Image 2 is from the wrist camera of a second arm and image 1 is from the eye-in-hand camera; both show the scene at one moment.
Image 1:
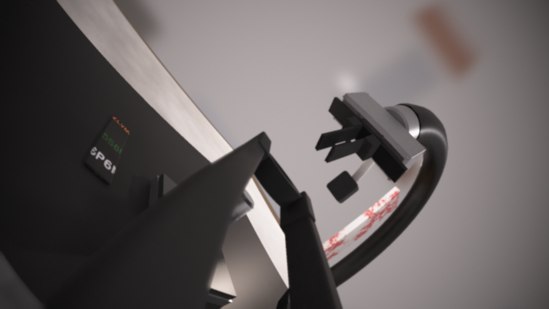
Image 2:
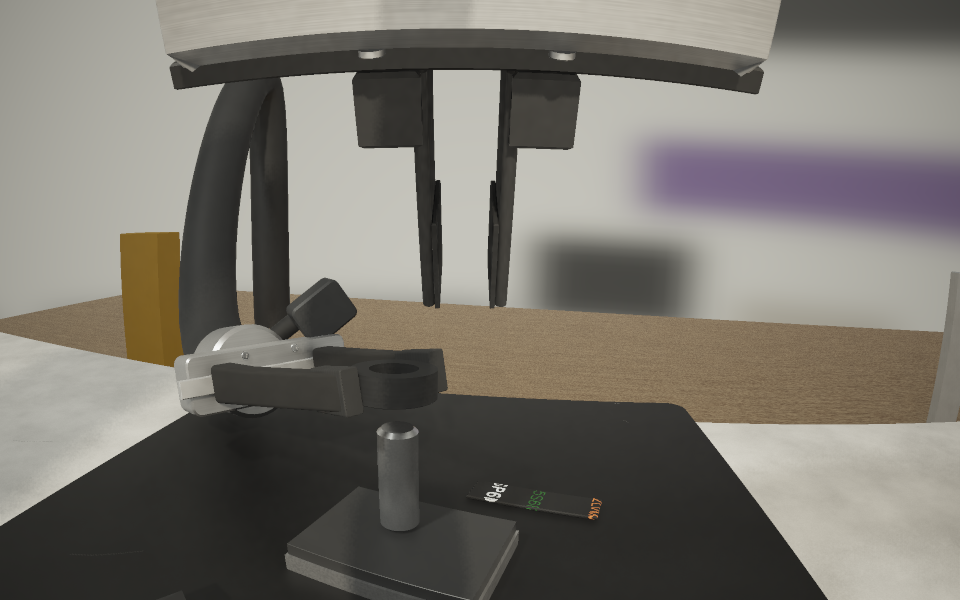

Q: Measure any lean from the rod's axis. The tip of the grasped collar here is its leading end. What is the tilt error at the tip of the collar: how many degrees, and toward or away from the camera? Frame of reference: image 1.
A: 3° away from the camera

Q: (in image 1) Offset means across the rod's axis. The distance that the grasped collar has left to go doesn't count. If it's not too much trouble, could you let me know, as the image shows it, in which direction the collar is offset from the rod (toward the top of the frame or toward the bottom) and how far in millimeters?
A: Toward the bottom of the frame, 1.0 mm

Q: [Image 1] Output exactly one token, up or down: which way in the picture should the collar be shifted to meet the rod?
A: up
